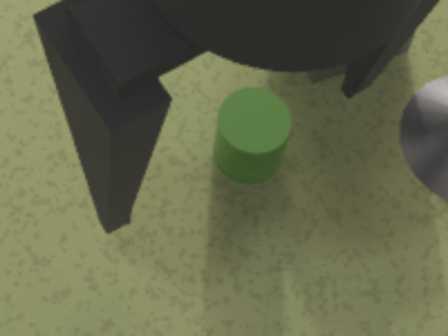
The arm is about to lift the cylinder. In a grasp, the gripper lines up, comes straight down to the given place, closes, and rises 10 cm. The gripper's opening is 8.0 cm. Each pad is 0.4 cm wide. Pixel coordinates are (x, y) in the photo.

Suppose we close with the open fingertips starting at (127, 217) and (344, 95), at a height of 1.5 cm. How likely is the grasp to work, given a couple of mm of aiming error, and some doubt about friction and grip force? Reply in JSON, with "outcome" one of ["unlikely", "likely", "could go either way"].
{"outcome": "could go either way"}
